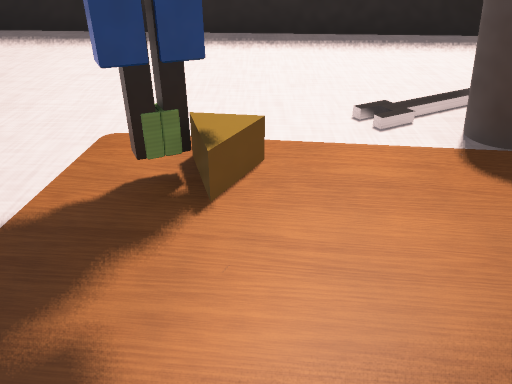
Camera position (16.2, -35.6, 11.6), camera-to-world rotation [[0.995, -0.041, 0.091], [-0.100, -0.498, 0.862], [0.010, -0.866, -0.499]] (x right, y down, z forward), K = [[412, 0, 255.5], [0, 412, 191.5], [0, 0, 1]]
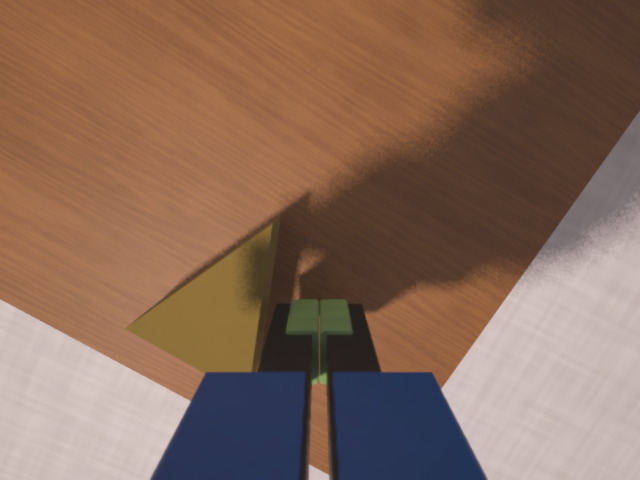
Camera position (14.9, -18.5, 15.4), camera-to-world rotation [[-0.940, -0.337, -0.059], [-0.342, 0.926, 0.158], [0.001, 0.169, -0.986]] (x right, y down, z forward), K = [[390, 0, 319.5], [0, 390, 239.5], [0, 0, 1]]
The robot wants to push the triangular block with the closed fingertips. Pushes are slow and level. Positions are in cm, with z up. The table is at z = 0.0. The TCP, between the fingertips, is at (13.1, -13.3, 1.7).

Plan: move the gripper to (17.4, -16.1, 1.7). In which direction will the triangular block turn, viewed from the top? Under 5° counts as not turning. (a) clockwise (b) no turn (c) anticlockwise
c
